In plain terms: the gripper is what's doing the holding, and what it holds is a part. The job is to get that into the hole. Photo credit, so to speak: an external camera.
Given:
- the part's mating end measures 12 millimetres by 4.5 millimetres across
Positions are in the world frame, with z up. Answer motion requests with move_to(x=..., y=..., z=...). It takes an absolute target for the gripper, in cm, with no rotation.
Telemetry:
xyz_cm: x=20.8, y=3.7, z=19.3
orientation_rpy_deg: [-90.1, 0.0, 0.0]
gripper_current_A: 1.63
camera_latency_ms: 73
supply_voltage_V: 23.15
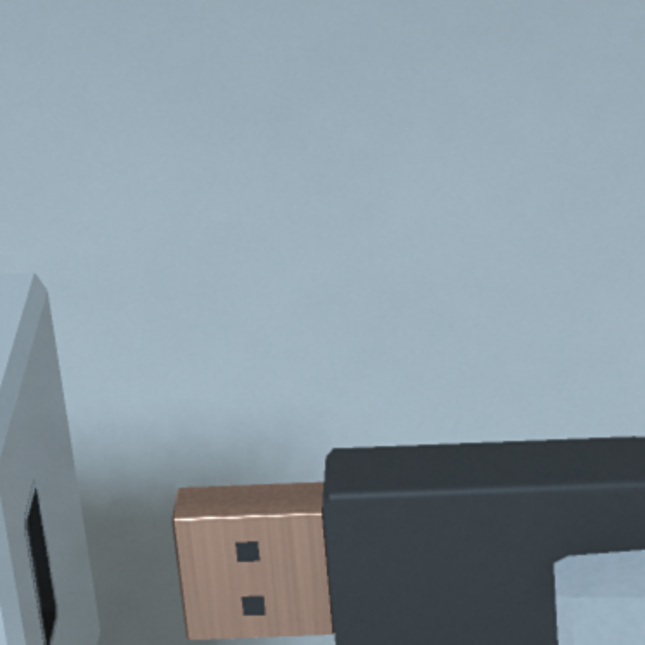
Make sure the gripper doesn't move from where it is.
move_to(x=20.8, y=3.7, z=19.3)
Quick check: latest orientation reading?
[-90.1, 0.0, 0.0]
